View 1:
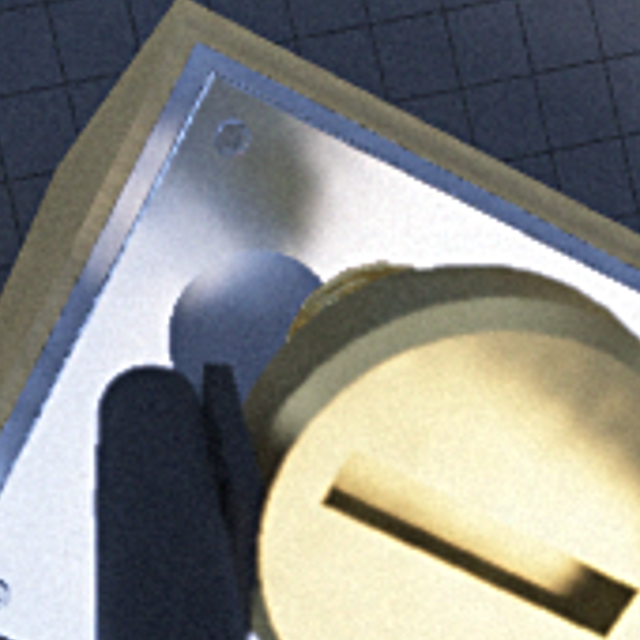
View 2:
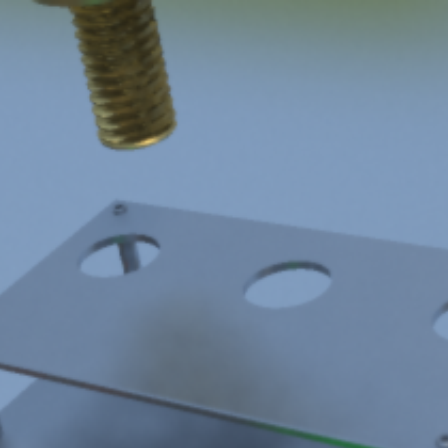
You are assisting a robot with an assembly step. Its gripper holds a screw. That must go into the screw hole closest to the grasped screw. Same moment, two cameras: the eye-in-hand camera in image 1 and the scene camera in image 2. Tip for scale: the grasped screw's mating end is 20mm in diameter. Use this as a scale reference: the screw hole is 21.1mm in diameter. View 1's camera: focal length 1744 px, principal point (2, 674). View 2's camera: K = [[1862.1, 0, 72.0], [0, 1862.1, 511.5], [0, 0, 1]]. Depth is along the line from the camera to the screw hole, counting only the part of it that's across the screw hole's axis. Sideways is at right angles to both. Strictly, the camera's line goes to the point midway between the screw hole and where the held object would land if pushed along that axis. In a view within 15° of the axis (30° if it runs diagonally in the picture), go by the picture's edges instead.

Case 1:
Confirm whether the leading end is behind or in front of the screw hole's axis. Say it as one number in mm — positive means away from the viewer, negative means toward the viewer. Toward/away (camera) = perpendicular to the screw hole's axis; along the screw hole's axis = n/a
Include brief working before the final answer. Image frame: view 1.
View 1: leading end at (375, 351), screw hole at (253, 336)
View 2: leading end at (138, 132), screw hole at (118, 255)
Let g be the gap along the axis, d the offset away from view 1's camera, and s the offset to the right in view 1
s ≈ 11.7 mm
In view 1 it looks 5.8 mm out along the axis: 0.28 g + 0.96 d - 0.09 s = 5.8
In view 2 it looks 27.5 mm out along the axis: 0.89 g - 0.46 d + 0.08 s = 27.5
Solving: g = 29.1 mm, d = -1.4 mm
=> -1.4
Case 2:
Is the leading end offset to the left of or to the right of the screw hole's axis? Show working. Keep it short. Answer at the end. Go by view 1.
Leading end at (375, 351), screw hole at (253, 336)
Gap along the axis ≈ 29.3 mm
Pushed straight in, it lands at (339, 284)
Its miss has a component of 99.2 px to the right
Scale that way ≈ 8.48 px/mm
Offset = 99.2 / 8.48 = 11.7 mm
=> Right
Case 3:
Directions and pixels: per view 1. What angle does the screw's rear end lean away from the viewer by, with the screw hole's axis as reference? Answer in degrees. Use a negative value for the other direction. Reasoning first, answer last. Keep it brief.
If it were straight, the screw would be seen about 18° from end-on
It's seen about 18° from end-on
Its rear end leans 18 - 18 = 0°
=> 0
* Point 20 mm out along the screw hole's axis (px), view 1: (269, 384)
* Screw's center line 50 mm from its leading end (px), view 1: (470, 526)
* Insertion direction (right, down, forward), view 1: [0.04, -0.44, 0.90]
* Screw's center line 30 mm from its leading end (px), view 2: (113, 16)
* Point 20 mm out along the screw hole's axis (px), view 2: (102, 183)
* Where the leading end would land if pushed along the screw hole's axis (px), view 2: (160, 238)
